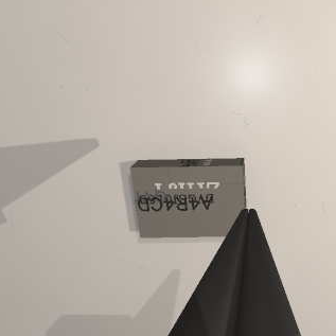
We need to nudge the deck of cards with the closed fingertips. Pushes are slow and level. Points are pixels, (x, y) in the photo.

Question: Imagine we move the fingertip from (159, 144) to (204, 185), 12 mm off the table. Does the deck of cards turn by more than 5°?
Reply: Yes
